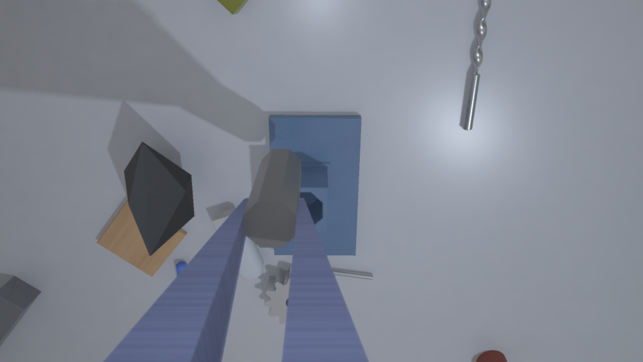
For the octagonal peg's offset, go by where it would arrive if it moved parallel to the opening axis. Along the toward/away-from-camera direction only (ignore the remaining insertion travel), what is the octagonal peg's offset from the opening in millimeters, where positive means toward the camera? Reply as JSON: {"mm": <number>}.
{"mm": 24.3}

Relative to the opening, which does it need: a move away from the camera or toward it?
away

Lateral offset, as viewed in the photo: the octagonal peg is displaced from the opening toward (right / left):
Left

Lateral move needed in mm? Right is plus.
14.8 mm
